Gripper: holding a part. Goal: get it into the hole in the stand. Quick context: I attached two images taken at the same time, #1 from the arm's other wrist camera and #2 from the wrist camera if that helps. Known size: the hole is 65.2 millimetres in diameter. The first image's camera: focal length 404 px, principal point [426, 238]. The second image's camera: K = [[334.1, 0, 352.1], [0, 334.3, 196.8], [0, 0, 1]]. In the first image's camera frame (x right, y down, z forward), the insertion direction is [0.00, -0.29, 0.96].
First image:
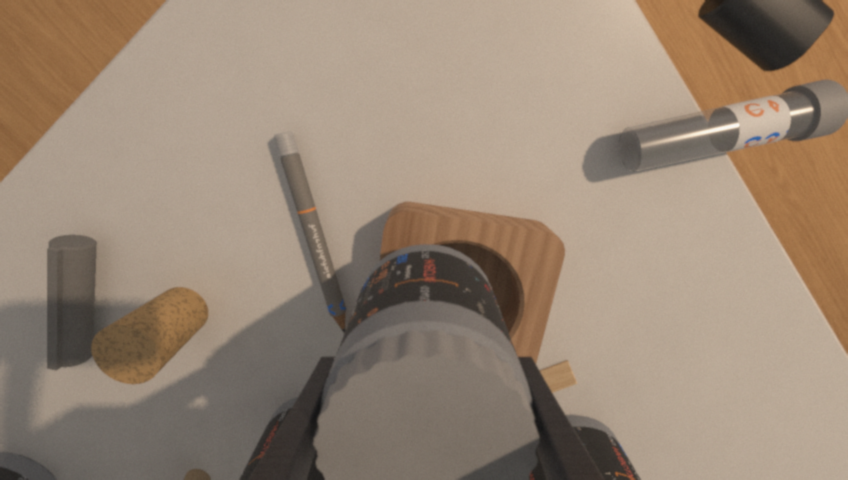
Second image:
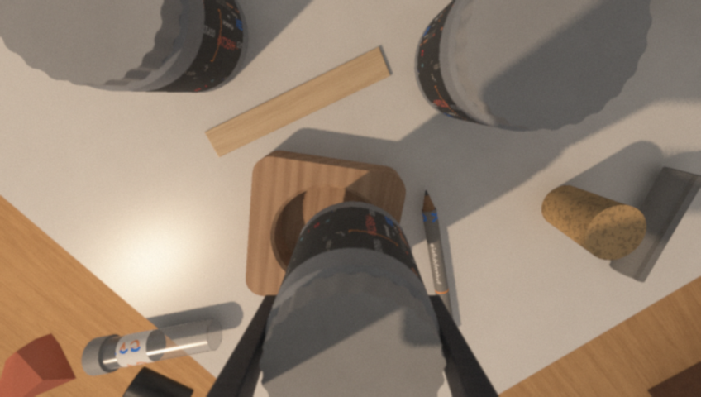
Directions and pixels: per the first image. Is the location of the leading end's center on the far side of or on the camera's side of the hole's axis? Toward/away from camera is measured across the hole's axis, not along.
camera's side

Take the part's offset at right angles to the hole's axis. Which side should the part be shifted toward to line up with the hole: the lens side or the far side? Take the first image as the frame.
the far side

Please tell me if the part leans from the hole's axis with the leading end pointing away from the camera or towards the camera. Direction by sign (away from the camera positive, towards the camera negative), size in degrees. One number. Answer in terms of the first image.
0
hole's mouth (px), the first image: [455, 305]
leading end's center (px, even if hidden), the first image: [426, 306]
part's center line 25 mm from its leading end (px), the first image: [426, 333]
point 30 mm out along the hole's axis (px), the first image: [460, 337]
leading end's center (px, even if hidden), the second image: [352, 253]
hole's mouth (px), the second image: [328, 240]
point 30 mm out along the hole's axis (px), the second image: [324, 264]
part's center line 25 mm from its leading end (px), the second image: [352, 275]
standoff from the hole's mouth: 9.3 mm
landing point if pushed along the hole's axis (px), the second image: [352, 246]
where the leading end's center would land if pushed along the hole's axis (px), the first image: [426, 298]

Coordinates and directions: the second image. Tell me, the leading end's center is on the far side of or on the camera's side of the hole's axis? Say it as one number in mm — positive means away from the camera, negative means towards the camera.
2.8

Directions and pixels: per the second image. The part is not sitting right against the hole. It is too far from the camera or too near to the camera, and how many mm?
Too far from the camera, by 2.8 mm.

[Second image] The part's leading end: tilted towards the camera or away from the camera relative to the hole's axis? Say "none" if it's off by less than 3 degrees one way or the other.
none
